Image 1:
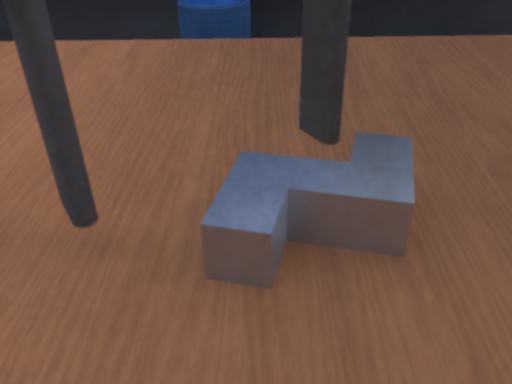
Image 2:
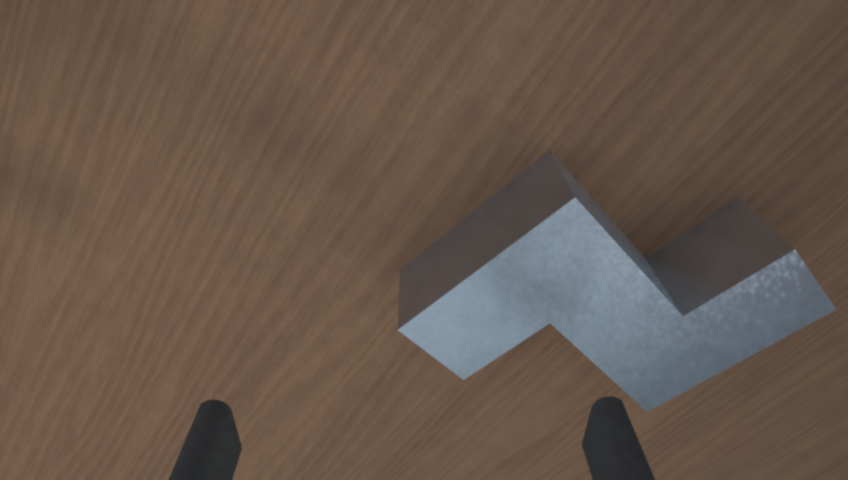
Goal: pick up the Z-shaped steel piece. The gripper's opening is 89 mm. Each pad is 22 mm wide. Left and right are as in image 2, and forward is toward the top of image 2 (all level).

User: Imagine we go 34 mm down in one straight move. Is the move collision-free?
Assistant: No
